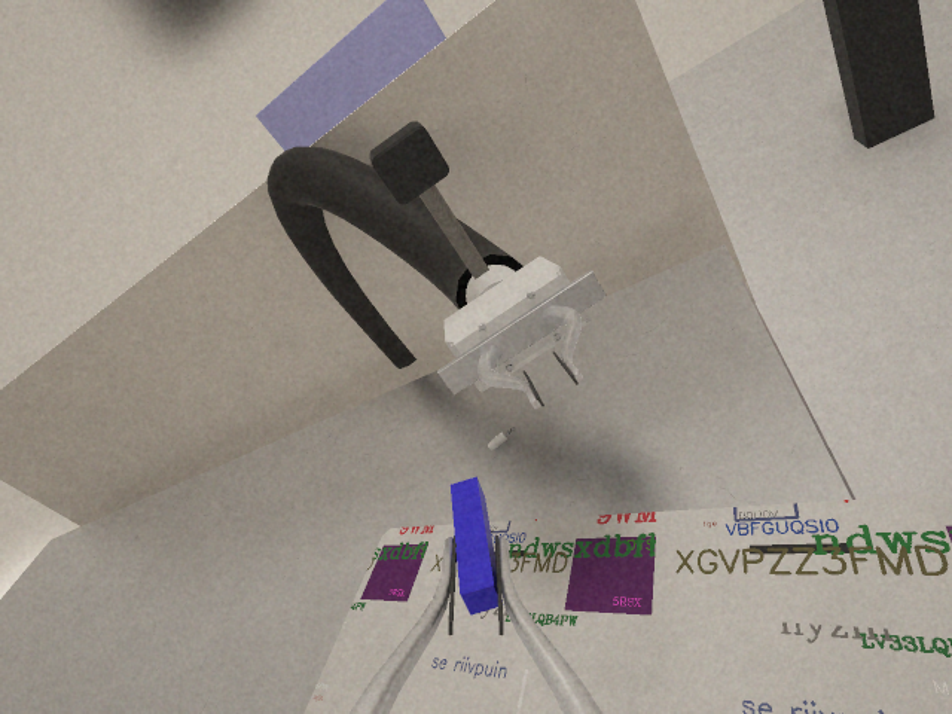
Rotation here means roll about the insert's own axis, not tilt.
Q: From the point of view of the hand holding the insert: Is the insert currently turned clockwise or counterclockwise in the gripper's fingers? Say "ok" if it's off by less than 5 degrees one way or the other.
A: counterclockwise
